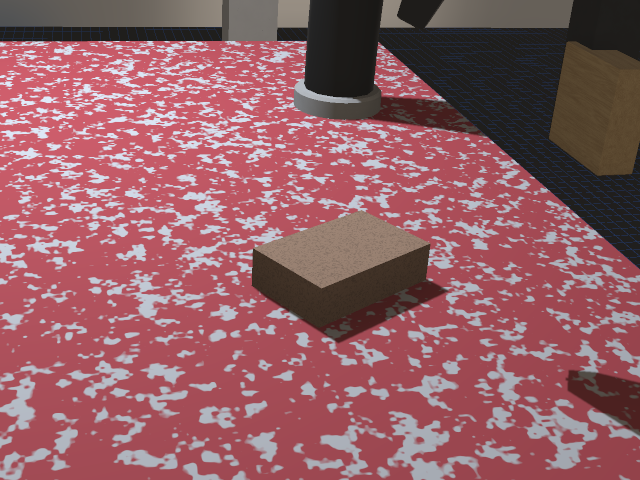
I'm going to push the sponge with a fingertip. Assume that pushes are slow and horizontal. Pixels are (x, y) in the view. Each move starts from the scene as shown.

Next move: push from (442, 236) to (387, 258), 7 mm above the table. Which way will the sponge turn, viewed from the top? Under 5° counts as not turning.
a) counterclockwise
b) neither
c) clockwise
b

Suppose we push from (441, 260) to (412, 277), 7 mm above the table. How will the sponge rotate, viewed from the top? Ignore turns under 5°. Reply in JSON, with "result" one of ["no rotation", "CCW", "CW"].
{"result": "CW"}

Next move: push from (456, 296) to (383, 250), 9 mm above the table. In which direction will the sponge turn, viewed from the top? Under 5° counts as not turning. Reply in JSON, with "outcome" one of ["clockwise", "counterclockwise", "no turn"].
{"outcome": "counterclockwise"}
